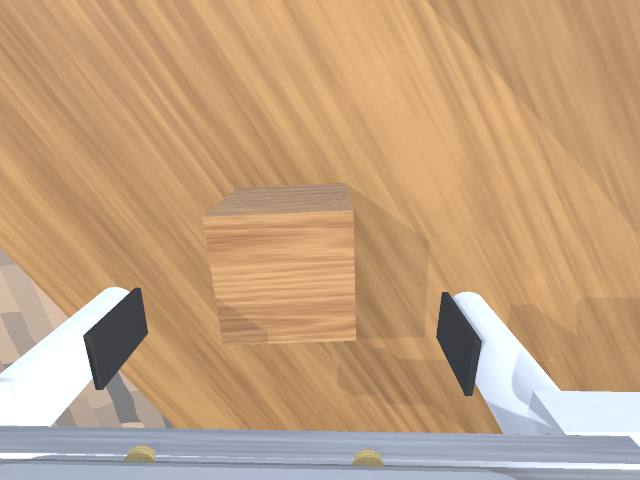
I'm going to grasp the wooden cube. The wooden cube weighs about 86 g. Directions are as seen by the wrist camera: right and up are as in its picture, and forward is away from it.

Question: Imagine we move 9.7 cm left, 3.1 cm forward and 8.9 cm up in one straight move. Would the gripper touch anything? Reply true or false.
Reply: true

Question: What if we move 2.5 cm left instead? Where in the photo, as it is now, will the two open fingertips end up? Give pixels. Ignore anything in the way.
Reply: (68, 310) and (360, 314)

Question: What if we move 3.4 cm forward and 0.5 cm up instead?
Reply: (184, 282) and (411, 285)

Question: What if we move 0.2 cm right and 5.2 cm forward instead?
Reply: (201, 289) and (406, 291)
